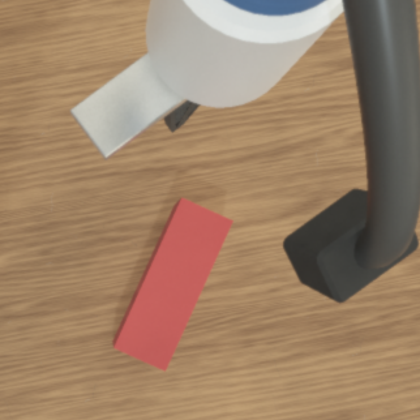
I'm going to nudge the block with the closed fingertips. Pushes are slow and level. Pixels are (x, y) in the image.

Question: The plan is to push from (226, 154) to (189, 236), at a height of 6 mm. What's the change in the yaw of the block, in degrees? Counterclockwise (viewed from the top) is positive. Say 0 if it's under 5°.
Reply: 0
